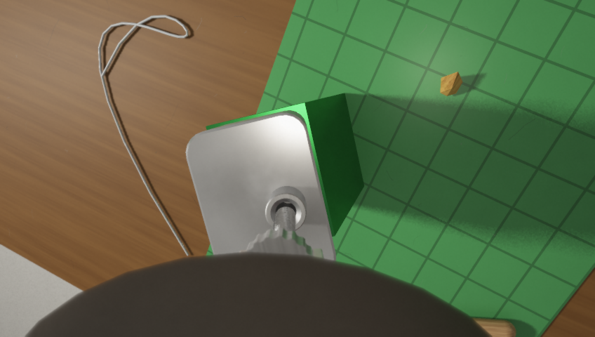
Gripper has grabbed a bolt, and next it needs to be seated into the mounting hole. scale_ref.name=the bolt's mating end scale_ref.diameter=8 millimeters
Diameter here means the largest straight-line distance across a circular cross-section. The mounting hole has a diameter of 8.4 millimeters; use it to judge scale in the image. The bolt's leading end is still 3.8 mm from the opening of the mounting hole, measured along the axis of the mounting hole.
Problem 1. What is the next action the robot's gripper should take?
It's lined up and straight, so push it straight in.
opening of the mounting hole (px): (285, 213)
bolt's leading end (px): (285, 216)
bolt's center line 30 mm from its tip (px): (281, 243)
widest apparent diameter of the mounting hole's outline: 21 px
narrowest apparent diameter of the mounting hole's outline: 20 px
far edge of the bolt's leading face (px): (284, 225)
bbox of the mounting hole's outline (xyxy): [275, 203, 296, 223]
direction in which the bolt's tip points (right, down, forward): [0.01, -0.16, 0.99]
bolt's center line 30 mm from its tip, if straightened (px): (281, 244)
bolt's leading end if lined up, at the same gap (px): (285, 216)
